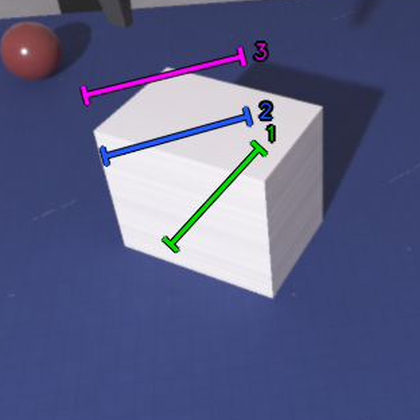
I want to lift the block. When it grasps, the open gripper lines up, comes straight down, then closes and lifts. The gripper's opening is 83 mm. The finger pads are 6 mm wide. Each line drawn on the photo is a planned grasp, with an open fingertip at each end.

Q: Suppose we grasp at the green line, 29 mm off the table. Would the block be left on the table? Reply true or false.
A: false
